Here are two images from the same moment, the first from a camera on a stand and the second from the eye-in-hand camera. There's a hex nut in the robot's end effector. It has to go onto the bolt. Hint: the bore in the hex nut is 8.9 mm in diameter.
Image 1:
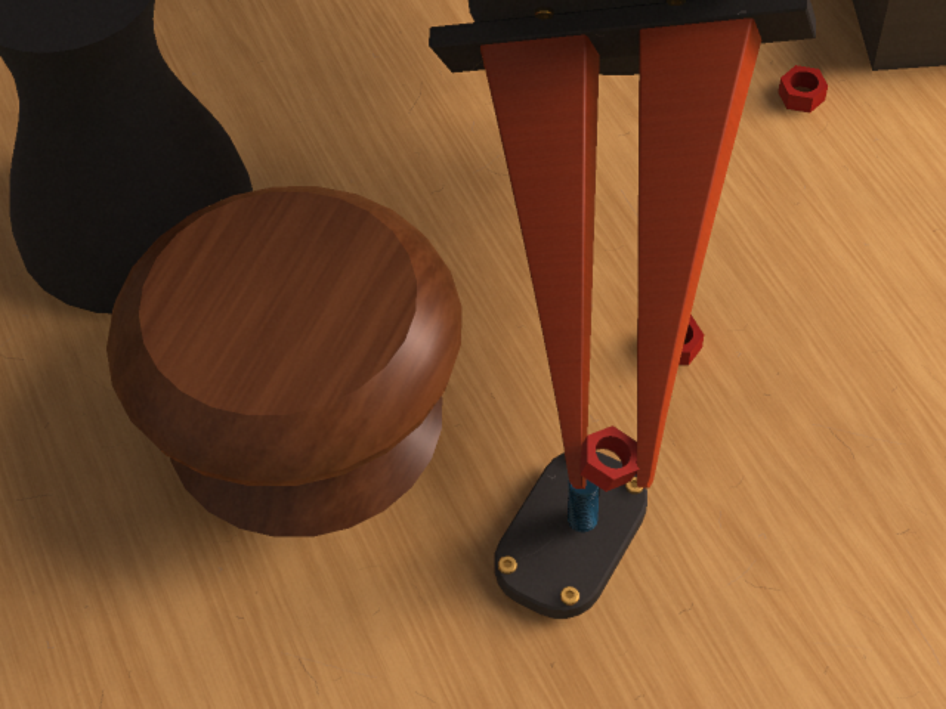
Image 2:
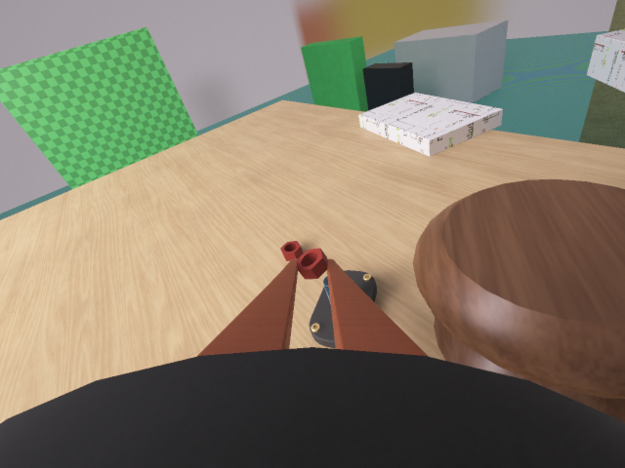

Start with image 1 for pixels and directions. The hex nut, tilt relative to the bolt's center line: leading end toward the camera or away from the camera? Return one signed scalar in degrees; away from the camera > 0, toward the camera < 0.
1

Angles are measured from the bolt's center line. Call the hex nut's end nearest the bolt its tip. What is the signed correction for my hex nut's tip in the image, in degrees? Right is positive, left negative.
15°

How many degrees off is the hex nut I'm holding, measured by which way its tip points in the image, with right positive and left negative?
-15°

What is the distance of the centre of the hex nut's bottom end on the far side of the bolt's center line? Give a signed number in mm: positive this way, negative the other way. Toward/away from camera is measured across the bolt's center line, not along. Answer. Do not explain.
-0.3
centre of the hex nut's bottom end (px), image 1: (605, 465)
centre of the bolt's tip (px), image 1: (584, 481)
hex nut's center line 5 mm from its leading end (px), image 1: (611, 455)
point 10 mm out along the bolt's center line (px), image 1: (585, 460)
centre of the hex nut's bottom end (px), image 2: (316, 268)
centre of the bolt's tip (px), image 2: (330, 280)
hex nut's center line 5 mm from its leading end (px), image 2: (311, 261)
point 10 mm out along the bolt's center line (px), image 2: (326, 265)
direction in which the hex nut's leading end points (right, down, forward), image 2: [0.49, 0.70, 0.52]
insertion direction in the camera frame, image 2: [0.25, 0.78, 0.58]
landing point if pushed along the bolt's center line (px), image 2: (320, 281)
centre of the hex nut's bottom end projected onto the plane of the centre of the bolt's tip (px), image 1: (603, 483)

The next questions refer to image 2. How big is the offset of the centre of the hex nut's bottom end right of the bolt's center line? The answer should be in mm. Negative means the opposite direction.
-4.8
